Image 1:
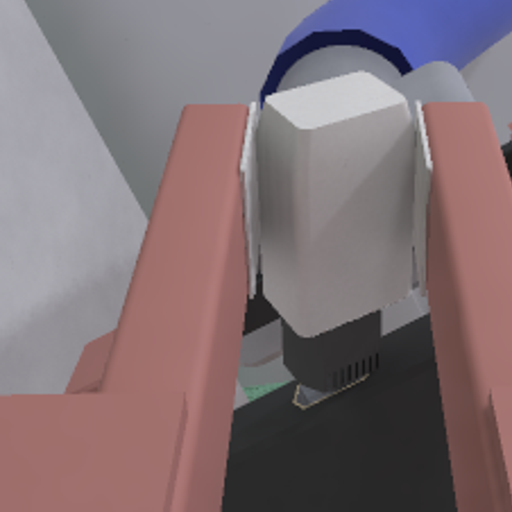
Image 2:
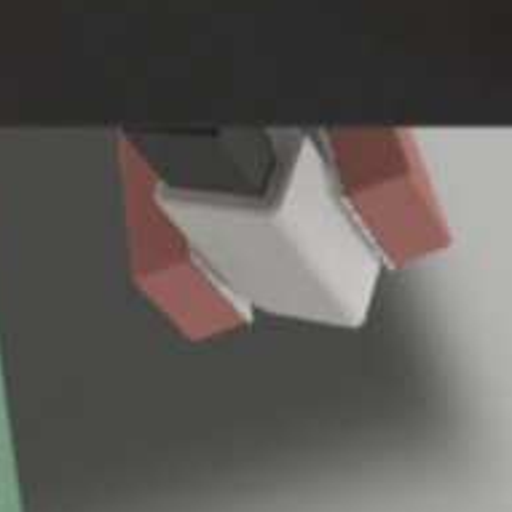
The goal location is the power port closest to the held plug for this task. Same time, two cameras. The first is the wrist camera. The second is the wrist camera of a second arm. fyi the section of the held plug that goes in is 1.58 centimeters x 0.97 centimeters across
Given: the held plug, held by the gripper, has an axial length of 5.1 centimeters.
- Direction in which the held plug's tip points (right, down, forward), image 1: [-0.01, 0.87, 0.50]
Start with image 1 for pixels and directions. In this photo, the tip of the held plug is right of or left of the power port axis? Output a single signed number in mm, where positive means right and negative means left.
1.5
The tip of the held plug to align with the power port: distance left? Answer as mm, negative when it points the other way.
1.5
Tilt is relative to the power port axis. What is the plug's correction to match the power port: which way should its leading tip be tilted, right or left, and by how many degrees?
Right, 22 degrees
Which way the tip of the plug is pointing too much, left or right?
It points too much to the left.
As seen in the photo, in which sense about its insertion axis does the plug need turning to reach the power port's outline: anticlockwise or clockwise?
clockwise
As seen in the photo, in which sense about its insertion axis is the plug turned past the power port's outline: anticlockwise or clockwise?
anticlockwise
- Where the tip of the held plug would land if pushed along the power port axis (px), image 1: (348, 383)
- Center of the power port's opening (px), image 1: (336, 379)
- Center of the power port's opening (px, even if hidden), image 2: (159, 92)
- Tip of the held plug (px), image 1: (337, 364)
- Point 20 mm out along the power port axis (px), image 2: (157, 221)
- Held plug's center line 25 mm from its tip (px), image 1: (336, 244)
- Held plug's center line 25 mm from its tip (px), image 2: (255, 201)
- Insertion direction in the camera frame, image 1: [0.48, 0.86, 0.17]
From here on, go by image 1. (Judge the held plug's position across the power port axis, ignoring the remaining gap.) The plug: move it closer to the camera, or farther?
Farther
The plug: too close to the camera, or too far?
Too close
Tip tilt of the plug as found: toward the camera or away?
As found, the tip is tilted 27° away from the camera.
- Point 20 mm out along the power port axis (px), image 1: (279, 284)
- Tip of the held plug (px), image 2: (179, 103)
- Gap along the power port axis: 3.9 mm
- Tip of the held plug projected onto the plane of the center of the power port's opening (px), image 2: (179, 78)
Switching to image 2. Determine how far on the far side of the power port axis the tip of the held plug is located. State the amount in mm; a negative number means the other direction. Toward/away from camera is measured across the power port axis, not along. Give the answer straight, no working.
4.1
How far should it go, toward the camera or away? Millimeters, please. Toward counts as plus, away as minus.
+4.1 mm
